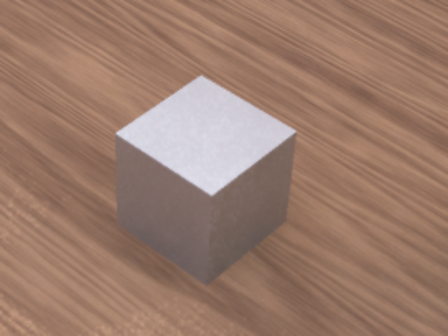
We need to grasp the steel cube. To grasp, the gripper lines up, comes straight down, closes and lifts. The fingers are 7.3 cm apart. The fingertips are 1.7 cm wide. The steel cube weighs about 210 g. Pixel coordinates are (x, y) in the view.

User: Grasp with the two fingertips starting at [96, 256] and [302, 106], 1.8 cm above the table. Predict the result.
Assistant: It's held firmly, and lifts cleanly.
